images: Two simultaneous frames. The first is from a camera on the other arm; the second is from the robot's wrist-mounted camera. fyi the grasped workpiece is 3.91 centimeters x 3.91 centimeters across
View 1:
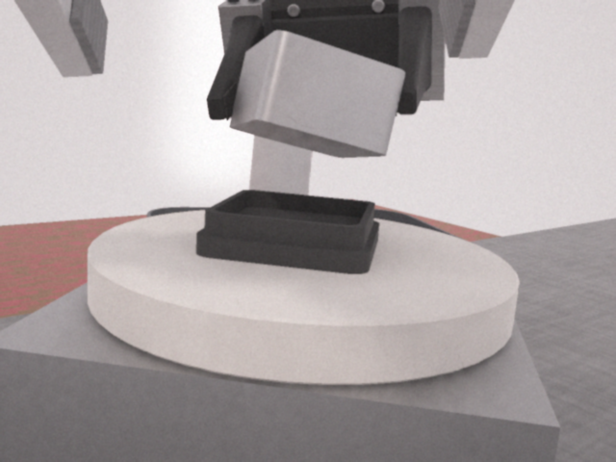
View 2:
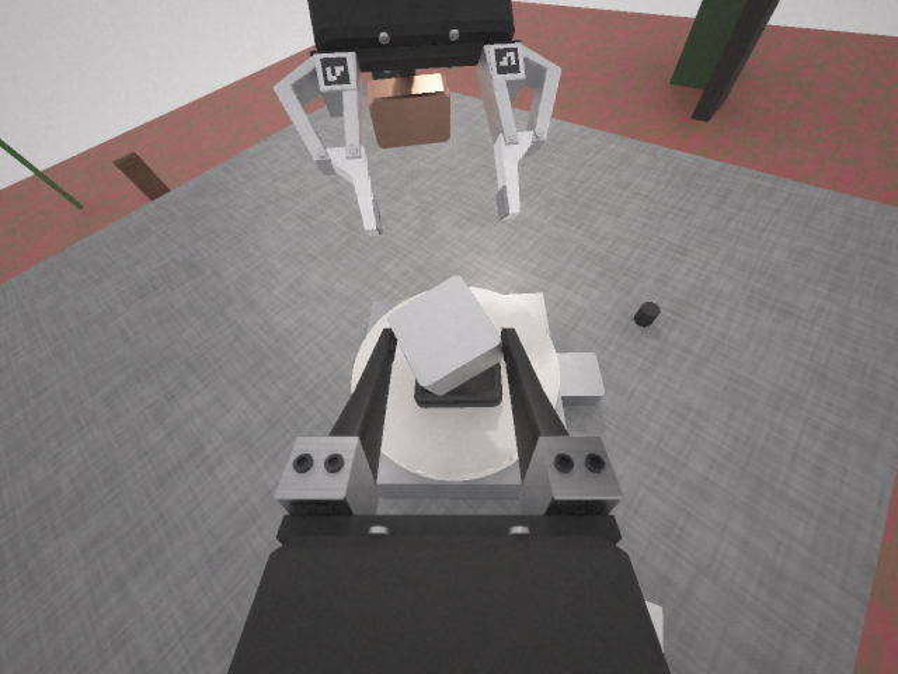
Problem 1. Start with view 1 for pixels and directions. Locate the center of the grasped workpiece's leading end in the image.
(303, 141)

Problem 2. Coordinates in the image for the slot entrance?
(297, 206)

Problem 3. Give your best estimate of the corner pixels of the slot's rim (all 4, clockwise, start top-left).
(210, 211), (248, 190), (369, 202), (358, 226)

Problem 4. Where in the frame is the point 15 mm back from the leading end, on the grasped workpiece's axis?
(314, 91)

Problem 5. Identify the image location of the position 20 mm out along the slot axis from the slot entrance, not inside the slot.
(301, 138)

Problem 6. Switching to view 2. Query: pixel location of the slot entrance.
(456, 358)

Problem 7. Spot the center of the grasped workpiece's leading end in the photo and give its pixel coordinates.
(453, 344)

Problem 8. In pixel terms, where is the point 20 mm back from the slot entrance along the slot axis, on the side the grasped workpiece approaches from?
(453, 339)

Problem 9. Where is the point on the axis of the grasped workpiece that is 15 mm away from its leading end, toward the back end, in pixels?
(446, 335)

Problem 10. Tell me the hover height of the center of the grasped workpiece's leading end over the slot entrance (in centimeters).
1.91

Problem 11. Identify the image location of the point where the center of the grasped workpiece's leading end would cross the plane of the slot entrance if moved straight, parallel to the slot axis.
(456, 362)

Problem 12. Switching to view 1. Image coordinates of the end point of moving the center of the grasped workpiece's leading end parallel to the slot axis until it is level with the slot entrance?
(299, 204)

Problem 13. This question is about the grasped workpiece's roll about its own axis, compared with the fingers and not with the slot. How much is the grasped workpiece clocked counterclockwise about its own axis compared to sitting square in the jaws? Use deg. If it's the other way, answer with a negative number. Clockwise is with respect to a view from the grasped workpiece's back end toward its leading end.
28

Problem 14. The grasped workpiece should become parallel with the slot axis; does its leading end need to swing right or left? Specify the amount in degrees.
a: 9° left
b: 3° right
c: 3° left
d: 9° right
d

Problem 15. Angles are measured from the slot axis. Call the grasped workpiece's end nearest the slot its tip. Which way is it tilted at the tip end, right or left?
left

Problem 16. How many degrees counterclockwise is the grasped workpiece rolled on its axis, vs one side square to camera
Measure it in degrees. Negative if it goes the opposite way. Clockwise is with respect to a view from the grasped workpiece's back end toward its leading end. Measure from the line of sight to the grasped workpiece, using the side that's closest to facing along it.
17

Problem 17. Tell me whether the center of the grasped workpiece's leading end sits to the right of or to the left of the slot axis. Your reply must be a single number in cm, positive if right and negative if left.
0.06

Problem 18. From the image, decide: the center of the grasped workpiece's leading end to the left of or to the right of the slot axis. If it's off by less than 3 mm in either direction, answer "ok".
ok

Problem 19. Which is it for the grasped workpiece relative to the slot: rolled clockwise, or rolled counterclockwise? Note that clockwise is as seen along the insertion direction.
counterclockwise

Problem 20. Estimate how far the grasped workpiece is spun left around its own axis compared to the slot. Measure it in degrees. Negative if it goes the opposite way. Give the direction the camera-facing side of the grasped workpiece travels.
-27

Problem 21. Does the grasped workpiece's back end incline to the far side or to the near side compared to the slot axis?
far side

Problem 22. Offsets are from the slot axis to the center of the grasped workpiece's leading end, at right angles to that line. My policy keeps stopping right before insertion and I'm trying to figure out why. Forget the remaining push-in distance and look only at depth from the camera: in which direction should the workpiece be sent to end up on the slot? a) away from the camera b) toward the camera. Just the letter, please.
b

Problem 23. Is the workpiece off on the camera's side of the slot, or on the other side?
the other side
